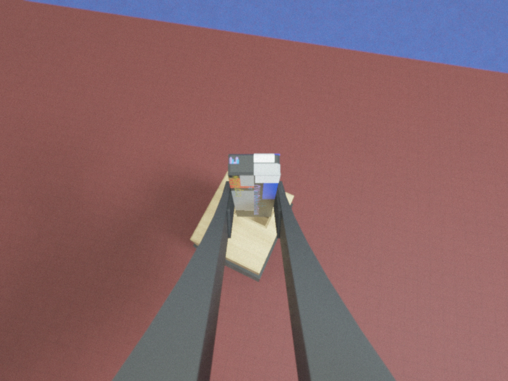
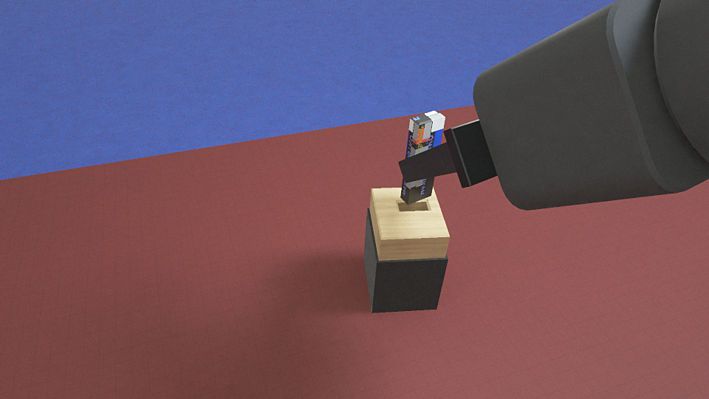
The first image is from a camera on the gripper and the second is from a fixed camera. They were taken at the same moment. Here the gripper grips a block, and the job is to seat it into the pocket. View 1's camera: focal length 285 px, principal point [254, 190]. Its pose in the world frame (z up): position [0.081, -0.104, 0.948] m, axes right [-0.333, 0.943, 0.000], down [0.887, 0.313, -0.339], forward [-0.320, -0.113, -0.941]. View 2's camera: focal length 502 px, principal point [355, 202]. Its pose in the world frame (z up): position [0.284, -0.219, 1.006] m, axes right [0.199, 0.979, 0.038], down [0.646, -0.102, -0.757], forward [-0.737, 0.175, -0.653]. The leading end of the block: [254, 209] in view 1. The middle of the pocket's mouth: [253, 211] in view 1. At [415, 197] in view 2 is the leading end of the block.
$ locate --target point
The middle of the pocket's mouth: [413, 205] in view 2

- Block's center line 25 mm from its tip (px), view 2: [420, 168]
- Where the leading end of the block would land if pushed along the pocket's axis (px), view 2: [414, 205]
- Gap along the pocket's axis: 0.0071 m
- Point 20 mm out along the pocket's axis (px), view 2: [416, 182]
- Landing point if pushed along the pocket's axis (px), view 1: [254, 213]

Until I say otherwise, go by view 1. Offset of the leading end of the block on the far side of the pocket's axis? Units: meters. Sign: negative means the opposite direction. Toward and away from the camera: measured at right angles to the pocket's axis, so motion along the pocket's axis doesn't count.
-0.0009

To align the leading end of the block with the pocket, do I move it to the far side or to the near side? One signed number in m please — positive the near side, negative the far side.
-0.0009
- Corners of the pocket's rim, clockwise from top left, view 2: [397, 201], [426, 200], [429, 209], [399, 210]
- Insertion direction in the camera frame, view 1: [0.00, 0.34, 0.94]

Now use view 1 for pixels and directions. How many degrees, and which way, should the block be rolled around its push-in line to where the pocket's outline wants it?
25° clockwise.
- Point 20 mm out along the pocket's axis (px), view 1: [253, 201]
